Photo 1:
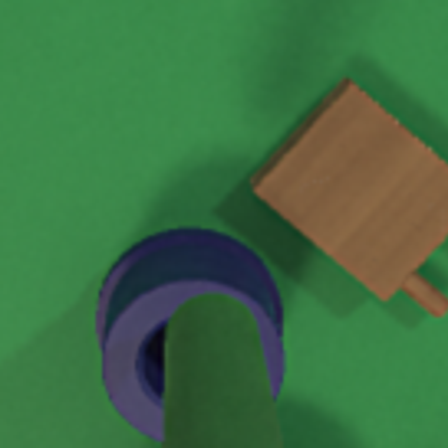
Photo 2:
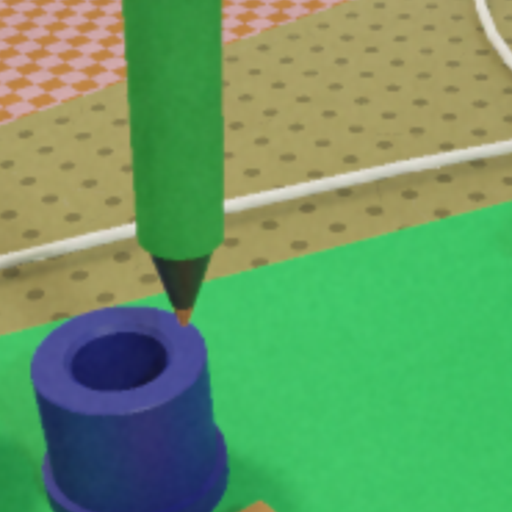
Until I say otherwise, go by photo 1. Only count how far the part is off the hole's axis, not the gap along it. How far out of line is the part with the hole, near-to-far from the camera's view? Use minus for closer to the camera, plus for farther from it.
-14.4 mm
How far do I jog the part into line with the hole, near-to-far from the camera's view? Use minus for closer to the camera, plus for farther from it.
+14.4 mm
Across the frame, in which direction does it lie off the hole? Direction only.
right
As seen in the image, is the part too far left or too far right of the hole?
Too far right
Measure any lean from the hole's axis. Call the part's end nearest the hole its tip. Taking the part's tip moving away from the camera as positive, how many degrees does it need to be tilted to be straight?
-4°
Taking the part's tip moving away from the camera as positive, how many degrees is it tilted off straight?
4°
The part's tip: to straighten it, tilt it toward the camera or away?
Toward, by 4°.
